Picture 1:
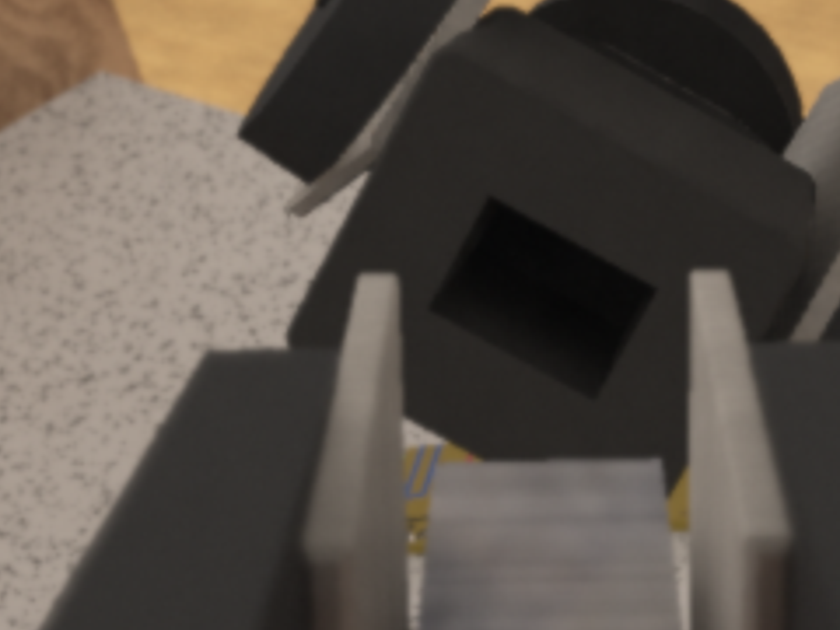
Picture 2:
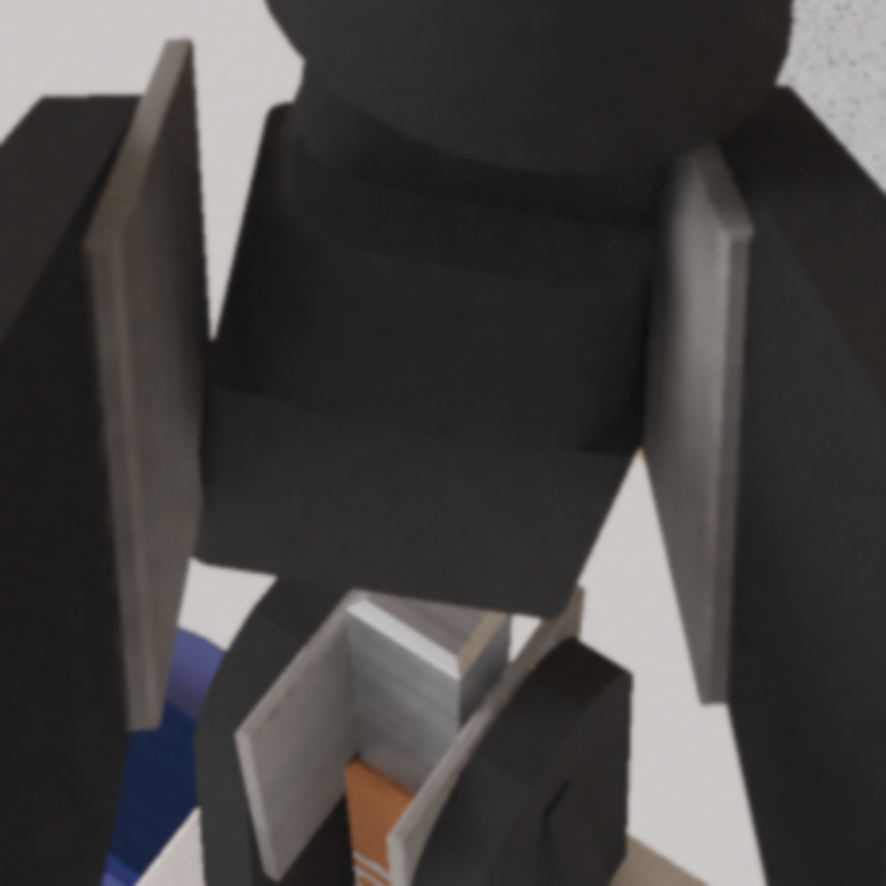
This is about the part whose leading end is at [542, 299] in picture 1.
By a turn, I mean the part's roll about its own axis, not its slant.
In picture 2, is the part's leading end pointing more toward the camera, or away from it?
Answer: Away
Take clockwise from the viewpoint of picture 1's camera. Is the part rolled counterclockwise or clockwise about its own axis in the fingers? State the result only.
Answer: Counterclockwise
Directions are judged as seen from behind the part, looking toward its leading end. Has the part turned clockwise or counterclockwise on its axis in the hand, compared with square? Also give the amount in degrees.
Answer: 7.6 deg clockwise
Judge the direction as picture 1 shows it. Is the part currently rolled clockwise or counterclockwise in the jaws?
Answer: Counterclockwise
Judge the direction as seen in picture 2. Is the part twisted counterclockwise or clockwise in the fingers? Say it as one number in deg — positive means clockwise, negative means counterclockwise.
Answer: 7.6
